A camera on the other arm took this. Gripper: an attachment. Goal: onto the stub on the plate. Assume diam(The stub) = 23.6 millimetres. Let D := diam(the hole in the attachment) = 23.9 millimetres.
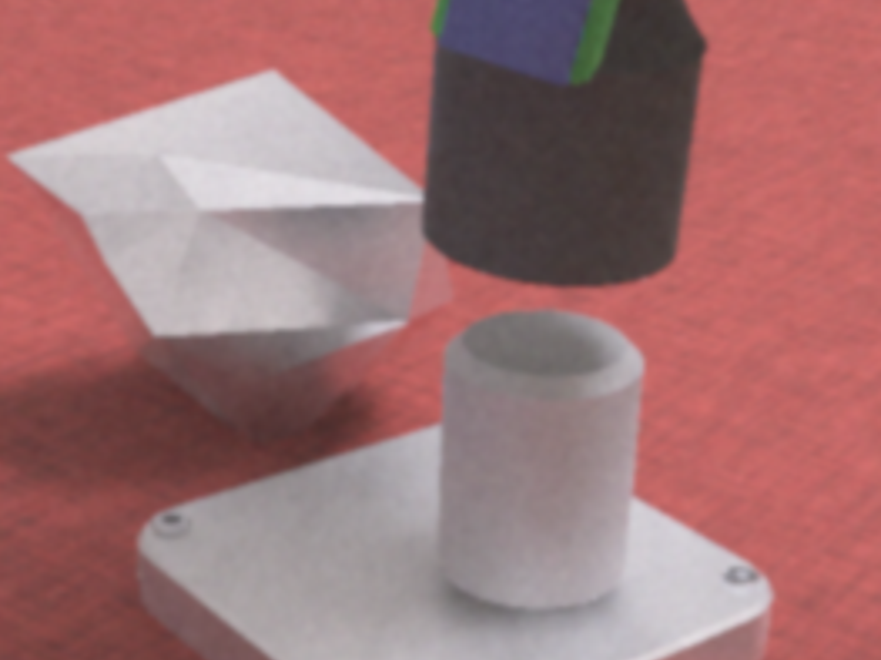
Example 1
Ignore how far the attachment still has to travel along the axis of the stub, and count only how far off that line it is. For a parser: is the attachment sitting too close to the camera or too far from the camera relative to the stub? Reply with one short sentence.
It is too close to the camera.

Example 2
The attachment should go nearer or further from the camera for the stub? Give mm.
Further, 2.1 mm.

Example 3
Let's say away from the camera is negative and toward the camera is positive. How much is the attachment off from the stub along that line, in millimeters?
+2.1 mm

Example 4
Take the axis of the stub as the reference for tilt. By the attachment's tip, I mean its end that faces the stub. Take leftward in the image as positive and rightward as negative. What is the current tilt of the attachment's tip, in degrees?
2.4°
